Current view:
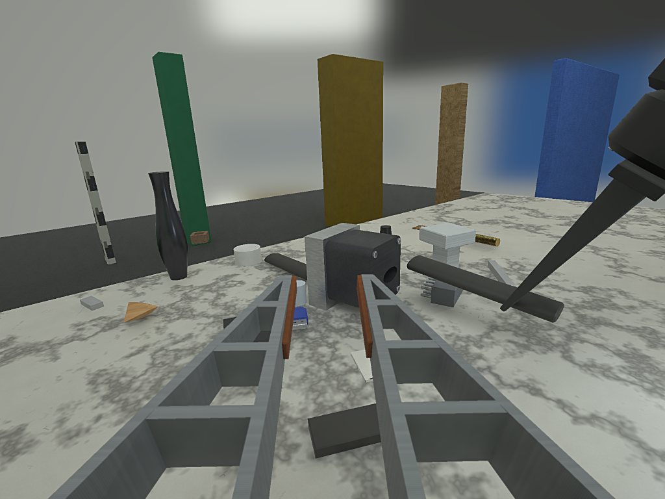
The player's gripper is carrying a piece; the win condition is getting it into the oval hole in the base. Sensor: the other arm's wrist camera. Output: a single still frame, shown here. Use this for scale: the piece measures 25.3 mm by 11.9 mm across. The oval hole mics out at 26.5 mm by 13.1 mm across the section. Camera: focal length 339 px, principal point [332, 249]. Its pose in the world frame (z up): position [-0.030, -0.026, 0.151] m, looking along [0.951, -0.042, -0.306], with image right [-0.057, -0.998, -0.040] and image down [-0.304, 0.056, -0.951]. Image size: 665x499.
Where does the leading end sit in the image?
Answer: [413, 262]
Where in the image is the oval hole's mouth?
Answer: [390, 274]
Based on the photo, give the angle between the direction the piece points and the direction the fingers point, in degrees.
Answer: 65°
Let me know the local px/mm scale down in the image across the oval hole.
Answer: 1.1
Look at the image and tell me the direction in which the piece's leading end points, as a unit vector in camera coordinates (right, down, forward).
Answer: [-0.71, -0.28, 0.64]
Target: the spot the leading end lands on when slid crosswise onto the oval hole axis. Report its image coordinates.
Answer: [406, 278]
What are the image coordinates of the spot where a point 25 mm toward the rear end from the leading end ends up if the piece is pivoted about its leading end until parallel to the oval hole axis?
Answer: [441, 267]
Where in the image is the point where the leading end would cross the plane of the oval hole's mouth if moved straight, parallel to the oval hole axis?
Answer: [397, 259]
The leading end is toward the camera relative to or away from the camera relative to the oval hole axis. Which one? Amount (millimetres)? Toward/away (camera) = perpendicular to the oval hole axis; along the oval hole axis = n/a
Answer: Away, 8.7 mm
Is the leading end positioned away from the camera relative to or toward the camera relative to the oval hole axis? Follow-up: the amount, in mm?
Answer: Away, 8.7 mm
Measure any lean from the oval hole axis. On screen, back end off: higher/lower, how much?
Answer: Lower, 8°
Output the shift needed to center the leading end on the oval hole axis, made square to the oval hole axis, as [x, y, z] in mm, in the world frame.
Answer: [-10.7, 9.0, -10.7]
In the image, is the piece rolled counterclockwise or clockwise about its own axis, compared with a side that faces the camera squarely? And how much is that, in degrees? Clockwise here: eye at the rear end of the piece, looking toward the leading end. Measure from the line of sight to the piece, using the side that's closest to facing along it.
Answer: Counterclockwise, 26°
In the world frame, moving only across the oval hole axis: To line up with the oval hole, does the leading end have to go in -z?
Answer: Yes
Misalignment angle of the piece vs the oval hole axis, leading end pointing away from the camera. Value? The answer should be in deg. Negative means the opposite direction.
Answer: 5
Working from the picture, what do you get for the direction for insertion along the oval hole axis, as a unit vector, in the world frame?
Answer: [0.64, 0.76, 0.00]
